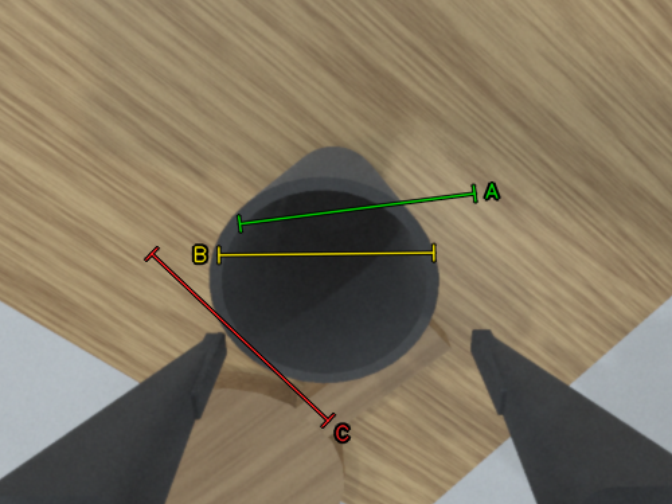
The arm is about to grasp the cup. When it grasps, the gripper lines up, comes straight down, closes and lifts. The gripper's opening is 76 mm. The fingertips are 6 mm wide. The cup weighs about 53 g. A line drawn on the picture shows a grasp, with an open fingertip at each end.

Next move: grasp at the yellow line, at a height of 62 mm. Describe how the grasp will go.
It's held firmly, and lifts cleanly.
